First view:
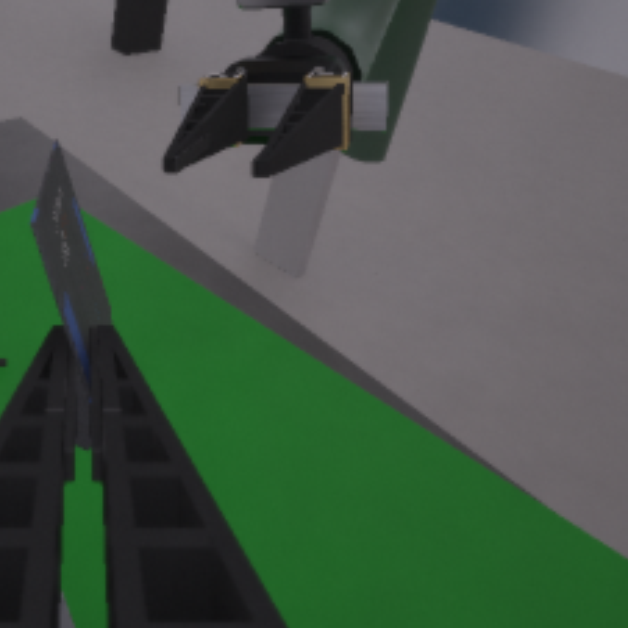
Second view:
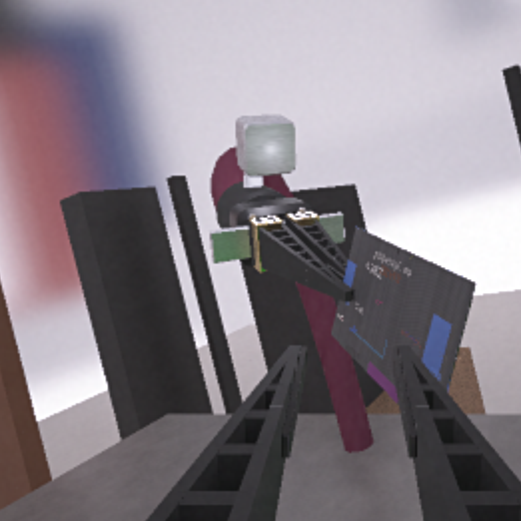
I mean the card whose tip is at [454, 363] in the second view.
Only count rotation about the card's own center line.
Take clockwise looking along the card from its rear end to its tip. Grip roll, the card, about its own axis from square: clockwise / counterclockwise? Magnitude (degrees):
16.9 deg counterclockwise
